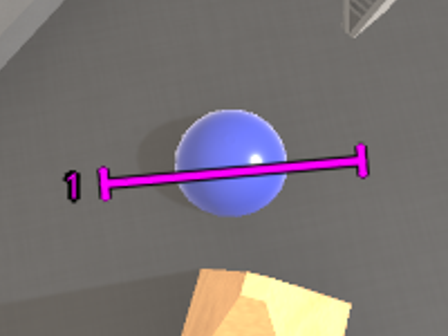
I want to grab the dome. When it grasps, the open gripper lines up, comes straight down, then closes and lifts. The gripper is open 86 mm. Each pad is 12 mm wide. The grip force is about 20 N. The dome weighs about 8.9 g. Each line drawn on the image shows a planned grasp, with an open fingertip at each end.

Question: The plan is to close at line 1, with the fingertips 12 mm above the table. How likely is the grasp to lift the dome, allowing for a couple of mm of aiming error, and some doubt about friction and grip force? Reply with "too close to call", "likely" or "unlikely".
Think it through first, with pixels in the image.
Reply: Open fingertips: (104, 183) and (361, 160)
Way in: clear.
The fingers overlap it by 7 mm from their tips.
They meet a corner or a slope.
That's too steep for friction to hold.
Answer: unlikely
